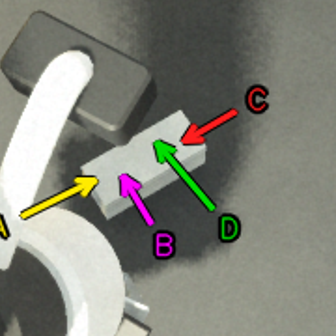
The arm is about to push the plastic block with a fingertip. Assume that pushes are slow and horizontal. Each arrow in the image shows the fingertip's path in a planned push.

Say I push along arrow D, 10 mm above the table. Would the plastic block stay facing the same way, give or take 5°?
No.
